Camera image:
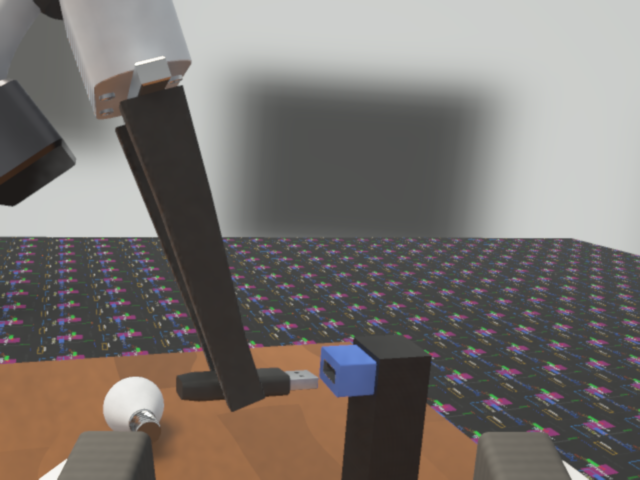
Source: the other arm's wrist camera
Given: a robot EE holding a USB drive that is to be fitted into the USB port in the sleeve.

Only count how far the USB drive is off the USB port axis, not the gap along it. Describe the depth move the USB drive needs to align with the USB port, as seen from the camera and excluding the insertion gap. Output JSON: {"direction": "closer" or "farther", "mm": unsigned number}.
{"direction": "closer", "mm": 2.3}
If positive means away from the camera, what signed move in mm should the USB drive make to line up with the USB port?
-2.3 mm
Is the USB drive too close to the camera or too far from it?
Too far
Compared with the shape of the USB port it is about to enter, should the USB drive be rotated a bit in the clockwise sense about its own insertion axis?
Yes
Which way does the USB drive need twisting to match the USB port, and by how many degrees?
Clockwise, 7.9°
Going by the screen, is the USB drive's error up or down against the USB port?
The error is down on the screen.
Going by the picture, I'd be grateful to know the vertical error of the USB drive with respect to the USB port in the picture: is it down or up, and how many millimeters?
Down, 2.6 mm
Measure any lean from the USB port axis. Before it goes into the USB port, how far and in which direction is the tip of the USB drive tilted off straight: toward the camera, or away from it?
2.9° away from the camera
